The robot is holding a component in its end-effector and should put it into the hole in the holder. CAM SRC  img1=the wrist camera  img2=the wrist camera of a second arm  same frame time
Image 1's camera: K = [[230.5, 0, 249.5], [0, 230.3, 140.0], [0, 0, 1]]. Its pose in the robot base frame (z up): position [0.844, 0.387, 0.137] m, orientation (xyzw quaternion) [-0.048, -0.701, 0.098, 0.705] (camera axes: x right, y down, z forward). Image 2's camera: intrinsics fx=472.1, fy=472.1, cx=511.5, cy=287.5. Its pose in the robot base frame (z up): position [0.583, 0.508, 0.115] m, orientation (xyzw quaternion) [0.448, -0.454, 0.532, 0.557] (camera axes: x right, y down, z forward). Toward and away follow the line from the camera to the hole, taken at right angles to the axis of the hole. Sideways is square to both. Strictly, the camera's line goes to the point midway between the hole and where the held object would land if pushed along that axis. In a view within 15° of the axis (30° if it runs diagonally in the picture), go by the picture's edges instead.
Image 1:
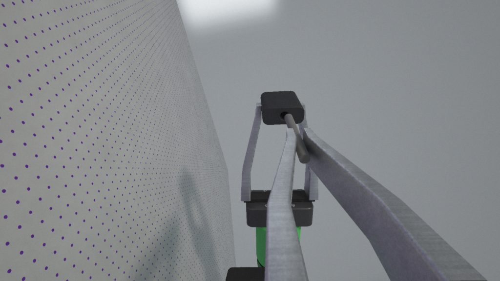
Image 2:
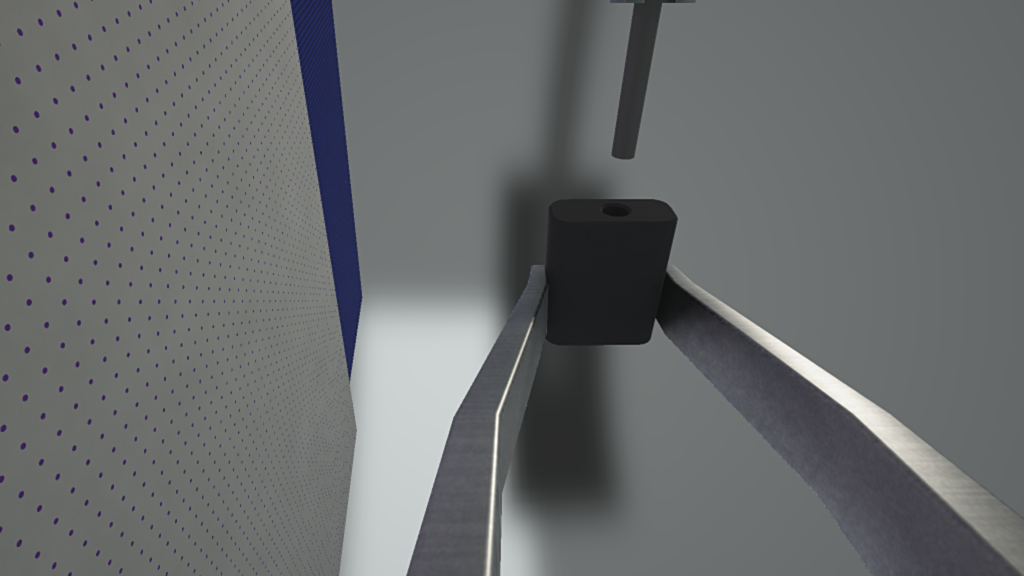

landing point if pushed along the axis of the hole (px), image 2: [616, 202]
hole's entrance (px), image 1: [284, 116]
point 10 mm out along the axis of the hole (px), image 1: [285, 119]
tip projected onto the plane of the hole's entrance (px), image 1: [286, 110]
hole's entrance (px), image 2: [615, 209]
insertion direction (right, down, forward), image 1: [0.01, -0.49, 0.87]
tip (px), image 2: [622, 155]
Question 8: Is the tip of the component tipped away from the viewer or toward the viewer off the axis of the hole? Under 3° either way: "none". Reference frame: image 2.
none
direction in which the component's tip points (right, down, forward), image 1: [-0.02, -0.50, 0.87]
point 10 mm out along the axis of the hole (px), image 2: [619, 182]
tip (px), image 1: [288, 117]
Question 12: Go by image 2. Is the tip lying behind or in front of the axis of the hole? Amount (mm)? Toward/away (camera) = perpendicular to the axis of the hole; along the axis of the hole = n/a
behind, 6 mm
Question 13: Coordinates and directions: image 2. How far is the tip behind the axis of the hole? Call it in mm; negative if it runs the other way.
6
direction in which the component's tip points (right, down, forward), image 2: [-0.03, 0.81, 0.58]
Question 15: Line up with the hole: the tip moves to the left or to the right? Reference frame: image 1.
left
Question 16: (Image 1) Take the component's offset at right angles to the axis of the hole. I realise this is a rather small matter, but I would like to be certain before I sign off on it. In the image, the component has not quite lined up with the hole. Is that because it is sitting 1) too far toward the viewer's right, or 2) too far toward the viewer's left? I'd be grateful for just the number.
1
